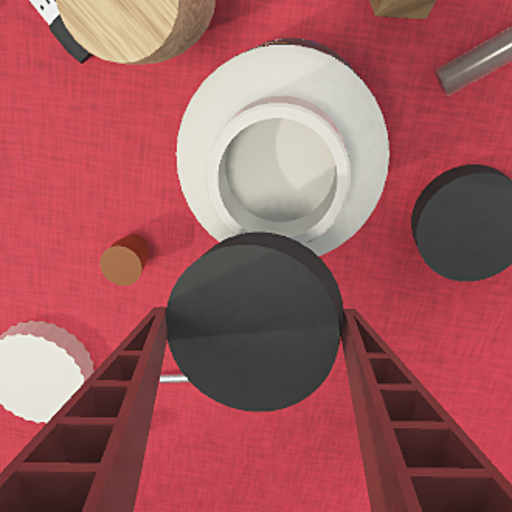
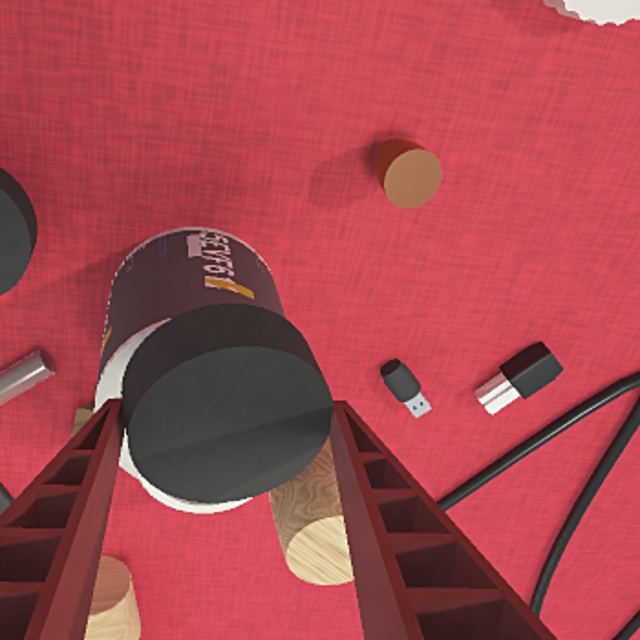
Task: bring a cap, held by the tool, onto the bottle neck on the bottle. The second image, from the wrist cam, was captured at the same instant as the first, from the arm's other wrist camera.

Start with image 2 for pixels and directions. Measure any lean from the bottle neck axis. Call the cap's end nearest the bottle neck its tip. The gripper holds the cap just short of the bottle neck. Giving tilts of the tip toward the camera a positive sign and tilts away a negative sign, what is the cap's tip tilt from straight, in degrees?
+7°
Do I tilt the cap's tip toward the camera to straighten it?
No.
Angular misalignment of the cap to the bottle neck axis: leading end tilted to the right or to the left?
Left
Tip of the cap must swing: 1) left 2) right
2
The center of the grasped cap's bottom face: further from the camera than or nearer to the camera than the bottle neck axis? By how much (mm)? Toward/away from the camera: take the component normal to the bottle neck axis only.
Nearer, 35.5 mm
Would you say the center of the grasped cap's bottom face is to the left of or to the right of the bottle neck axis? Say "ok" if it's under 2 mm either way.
Right
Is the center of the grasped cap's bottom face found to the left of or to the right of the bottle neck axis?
Right
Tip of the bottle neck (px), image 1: (276, 181)
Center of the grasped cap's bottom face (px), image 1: (261, 312)
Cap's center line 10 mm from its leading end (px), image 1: (254, 324)
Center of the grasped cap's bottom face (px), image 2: (219, 386)
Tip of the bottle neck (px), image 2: (206, 462)
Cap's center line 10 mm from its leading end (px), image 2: (226, 412)
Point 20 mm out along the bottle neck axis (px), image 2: (209, 508)
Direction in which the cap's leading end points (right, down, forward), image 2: [-0.18, -0.68, 0.71]
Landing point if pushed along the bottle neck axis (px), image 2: (215, 357)
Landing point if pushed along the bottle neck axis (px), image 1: (265, 293)
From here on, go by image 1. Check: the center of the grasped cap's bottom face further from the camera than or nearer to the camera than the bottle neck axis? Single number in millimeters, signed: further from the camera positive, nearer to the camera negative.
35.8
